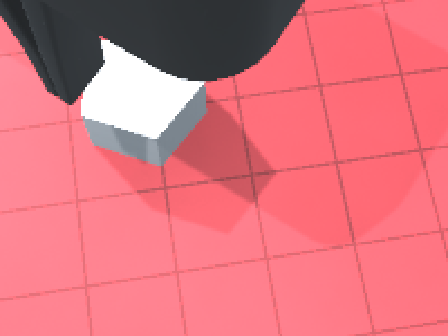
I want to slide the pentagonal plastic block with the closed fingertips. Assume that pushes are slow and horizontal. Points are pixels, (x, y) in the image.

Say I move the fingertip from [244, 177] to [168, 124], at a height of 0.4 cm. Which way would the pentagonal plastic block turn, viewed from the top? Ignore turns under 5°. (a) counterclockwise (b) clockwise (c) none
c
